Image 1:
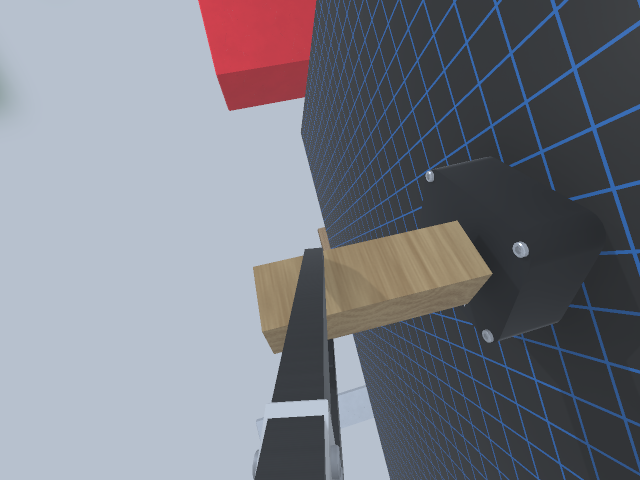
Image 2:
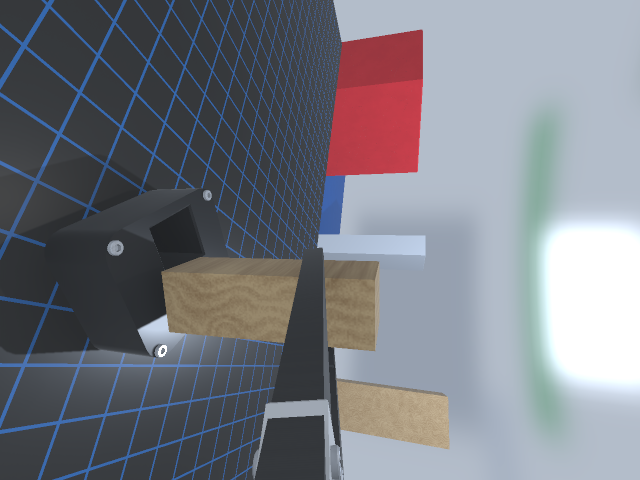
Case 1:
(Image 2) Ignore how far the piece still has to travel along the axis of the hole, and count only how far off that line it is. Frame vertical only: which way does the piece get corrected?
Toward the top
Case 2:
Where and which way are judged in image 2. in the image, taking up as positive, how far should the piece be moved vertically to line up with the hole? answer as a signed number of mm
+24.5 mm
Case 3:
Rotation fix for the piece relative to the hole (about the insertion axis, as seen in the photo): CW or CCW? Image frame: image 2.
CCW
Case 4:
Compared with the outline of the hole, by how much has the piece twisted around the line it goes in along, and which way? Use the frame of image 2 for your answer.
Clockwise, 16°.
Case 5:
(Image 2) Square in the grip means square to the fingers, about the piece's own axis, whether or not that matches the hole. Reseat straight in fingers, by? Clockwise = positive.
-22°
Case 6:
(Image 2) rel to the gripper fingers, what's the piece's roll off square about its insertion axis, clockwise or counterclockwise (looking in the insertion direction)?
clockwise
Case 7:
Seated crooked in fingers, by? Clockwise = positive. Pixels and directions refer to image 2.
+22°
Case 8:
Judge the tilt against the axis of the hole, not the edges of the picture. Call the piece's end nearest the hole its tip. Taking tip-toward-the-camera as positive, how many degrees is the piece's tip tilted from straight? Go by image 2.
2 degrees
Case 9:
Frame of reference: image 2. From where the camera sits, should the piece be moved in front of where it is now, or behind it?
behind
